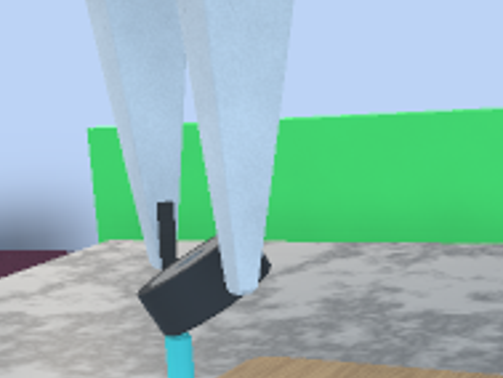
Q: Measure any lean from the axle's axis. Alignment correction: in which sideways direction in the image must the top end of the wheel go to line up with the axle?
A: Right
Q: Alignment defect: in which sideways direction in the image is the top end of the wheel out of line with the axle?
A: Left
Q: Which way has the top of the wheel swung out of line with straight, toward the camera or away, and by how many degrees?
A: Away from the camera, 3.7°
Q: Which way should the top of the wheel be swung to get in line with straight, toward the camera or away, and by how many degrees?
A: Toward the camera, 3.7°
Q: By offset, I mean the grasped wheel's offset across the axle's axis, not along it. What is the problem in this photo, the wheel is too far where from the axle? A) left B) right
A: B
